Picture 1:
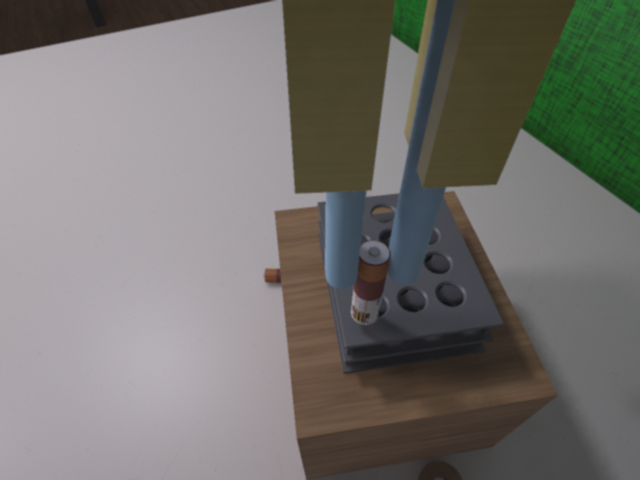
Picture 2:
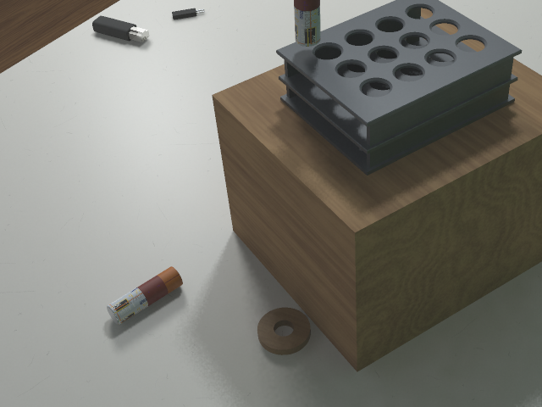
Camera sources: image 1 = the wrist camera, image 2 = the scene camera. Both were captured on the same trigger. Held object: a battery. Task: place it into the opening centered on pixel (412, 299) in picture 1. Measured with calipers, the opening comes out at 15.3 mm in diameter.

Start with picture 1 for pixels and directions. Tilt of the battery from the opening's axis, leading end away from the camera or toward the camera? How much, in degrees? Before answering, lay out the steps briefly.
If it were straight, the battery would be seen about 30° from end-on
It's seen about 31° from end-on
Its tail end leans 31 - 30 = 1° away from the camera, so its leading end points toward the camera
Answer: 1 degree toward

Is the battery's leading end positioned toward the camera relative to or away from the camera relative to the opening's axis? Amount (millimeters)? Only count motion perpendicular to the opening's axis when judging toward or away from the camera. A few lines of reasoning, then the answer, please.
Picture 1: leading end at [364, 313], opening at [412, 299]
Picture 2: leading end at [307, 39], opening at [351, 68]
Let g be the gap along the axis, d the offset away from picture 1's camera, and s the offset to the right in picture 1
s ≈ -23.0 mm
In picture 1 it looks -14.5 mm out along the axis: 0.55 g + 0.83 d + 0.08 s = -14.5
In picture 2 it looks 16.6 mm out along the axis: 0.82 g + 0.1 d - 0.56 s = 16.6
Solving: g = 7.0 mm, d = -19.9 mm
Answer: 19.9 mm toward

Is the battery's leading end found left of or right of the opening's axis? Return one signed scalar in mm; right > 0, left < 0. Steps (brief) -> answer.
Leading end at [364, 313], opening at [412, 299]
Gap along the axis ≈ 7.1 mm
Pushed straight in, it lands at [363, 319]
Its miss has a component of 43.0 px left
Scale that way ≈ 1.87 px/mm
Offset = 43.0 / 1.87 = 23.0 mm
Answer: -23.0

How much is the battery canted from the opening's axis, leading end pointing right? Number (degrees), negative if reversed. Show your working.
Leading end at [364, 313]
50 mm back along its center line: [374, 252]
If it were straight, that would be at [372, 254]
The difference has a component of 0.7 px right
At about 2.35 px/mm, that's 0.7 / 2.35 = 0.3 mm
Its tail end leans asin(0.3 / 50) = 0° that way
Answer: 0
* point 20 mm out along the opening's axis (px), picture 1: [418, 278]
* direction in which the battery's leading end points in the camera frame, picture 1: [-0.01, 0.65, 0.76]
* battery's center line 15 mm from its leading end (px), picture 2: [307, 16]
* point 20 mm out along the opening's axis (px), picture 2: [350, 37]
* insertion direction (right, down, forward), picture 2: [0.08, 0.73, 0.68]
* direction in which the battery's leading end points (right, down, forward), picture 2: [0.05, 0.73, 0.68]
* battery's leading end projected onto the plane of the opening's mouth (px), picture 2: [308, 50]

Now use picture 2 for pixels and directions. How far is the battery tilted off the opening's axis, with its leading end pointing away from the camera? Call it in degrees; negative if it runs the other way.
0
